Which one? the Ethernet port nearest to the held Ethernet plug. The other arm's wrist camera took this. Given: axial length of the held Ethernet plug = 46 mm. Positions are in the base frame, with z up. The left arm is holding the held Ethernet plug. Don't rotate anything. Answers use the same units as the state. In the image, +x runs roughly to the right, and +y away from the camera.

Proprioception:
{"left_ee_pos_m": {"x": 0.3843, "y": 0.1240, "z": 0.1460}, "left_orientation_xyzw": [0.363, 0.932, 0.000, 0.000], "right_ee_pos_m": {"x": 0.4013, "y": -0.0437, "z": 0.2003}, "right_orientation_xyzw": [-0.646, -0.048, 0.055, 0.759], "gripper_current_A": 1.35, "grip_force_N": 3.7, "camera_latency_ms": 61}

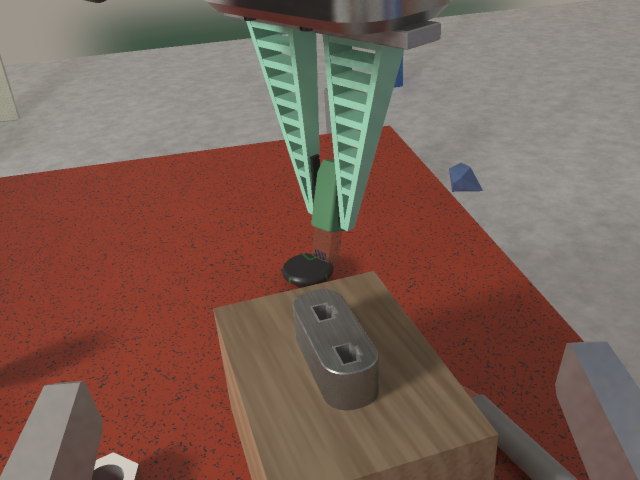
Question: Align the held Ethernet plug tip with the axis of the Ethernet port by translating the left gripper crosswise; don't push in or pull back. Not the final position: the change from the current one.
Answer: {"x": -0.0025, "y": -0.0023, "z": 0.0000}
